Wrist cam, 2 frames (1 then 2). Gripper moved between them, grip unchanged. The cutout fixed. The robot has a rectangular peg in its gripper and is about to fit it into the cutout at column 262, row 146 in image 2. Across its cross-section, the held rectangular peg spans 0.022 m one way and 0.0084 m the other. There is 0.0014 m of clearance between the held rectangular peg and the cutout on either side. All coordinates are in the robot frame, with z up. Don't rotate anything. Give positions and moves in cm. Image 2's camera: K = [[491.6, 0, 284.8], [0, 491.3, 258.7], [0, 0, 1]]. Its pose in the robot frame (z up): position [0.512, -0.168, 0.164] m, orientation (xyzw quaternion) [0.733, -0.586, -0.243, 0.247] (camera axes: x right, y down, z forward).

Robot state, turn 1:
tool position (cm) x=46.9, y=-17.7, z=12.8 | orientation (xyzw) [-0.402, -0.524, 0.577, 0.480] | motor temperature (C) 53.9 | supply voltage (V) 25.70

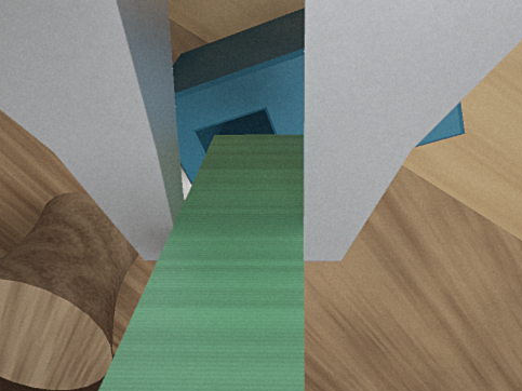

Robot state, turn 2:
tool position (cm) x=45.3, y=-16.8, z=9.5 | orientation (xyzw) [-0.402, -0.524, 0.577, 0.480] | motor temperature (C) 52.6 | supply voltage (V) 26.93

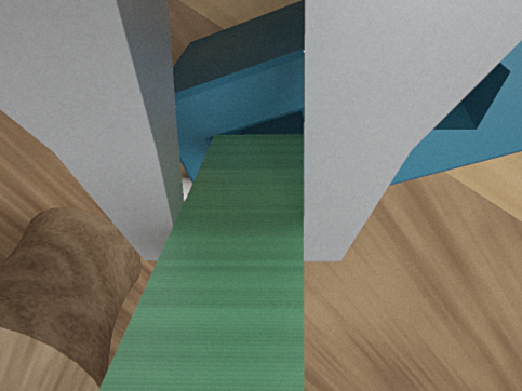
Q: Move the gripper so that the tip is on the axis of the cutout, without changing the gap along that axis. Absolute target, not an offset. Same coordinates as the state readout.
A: x=45.3, y=-16.8, z=9.5

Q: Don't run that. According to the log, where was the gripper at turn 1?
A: x=46.9, y=-17.7, z=12.8

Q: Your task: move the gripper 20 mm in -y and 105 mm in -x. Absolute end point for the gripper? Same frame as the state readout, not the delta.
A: x=34.8, y=-18.8, z=9.5
